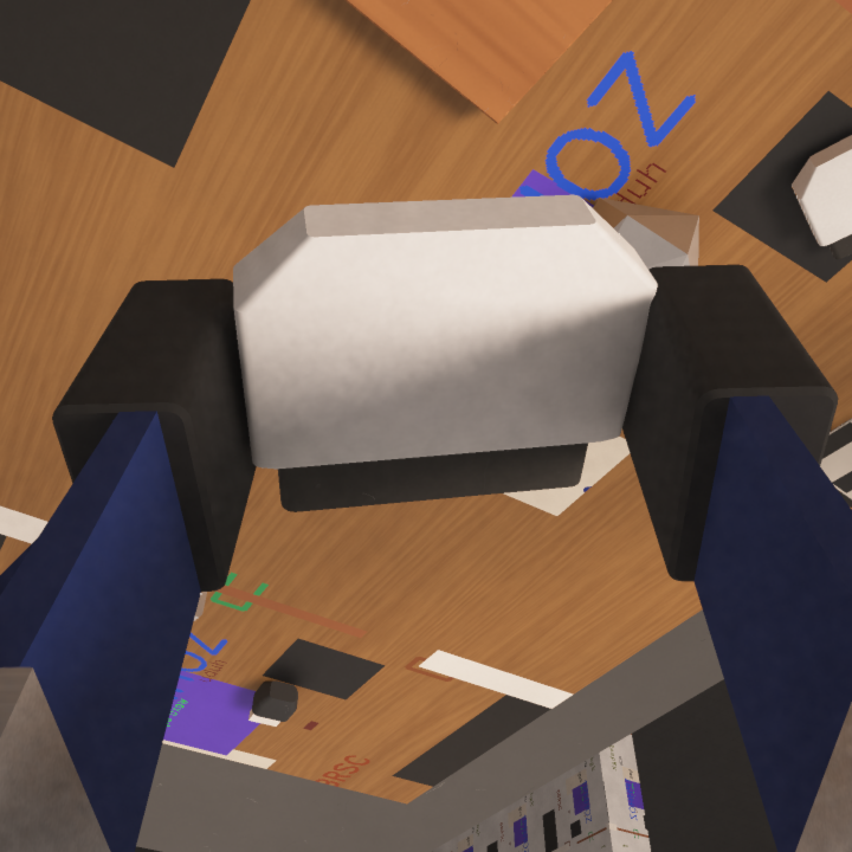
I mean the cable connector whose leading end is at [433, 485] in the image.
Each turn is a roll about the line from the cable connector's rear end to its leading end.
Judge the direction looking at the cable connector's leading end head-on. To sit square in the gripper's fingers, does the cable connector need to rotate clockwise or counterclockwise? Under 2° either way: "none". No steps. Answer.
counterclockwise
